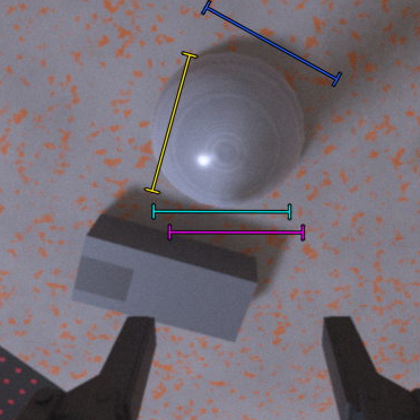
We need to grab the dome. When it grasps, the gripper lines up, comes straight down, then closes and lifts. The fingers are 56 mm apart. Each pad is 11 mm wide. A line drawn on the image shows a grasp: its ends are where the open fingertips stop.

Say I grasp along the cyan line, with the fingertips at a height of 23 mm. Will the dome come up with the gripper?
No.
